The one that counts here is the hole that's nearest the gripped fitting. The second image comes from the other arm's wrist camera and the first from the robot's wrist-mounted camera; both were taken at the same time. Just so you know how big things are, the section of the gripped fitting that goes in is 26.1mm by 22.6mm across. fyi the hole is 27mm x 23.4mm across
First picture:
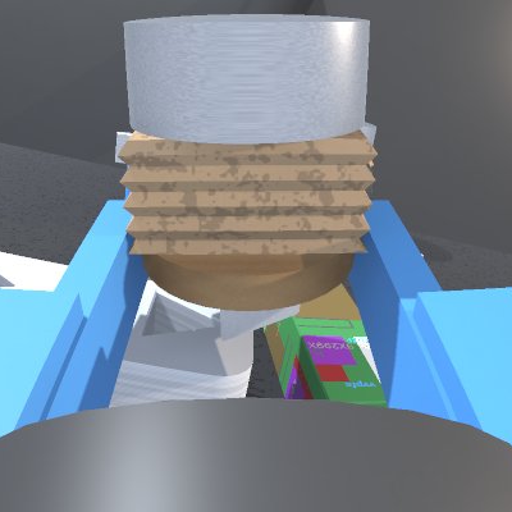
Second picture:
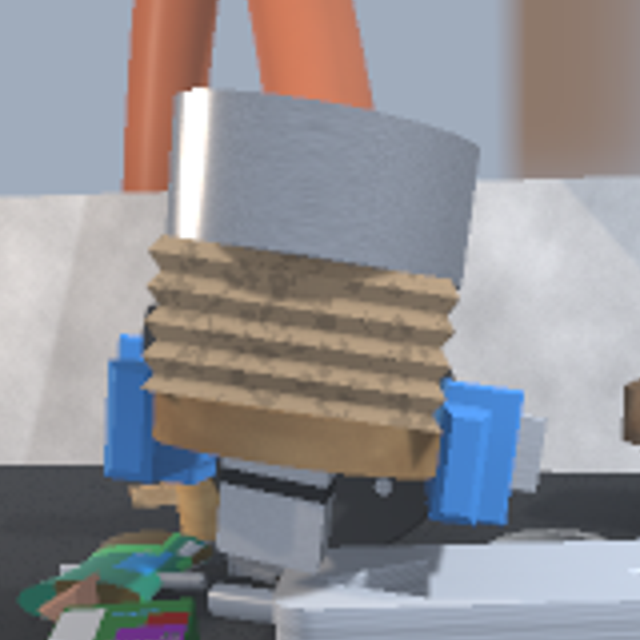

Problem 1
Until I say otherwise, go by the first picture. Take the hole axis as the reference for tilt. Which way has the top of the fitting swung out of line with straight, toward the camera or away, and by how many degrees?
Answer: Toward the camera, 6.8°
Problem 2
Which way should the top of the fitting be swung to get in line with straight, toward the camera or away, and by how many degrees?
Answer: Away from the camera, 6.8°
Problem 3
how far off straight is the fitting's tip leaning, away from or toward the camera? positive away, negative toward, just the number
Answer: +6.8°
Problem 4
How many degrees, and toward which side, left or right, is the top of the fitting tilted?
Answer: 9.5 degrees, left
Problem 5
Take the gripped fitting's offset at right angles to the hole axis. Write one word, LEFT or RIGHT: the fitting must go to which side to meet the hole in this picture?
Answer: LEFT
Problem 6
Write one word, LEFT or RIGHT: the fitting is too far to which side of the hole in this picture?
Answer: RIGHT
